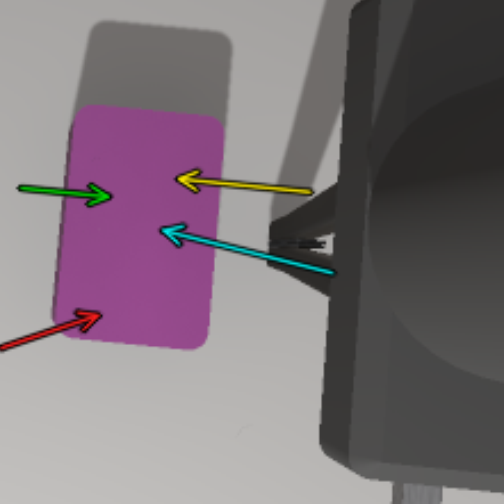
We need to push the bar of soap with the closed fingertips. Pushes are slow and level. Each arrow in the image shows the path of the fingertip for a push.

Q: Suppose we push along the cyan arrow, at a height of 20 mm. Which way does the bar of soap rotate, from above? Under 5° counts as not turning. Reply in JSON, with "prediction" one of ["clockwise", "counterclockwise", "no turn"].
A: {"prediction": "no turn"}
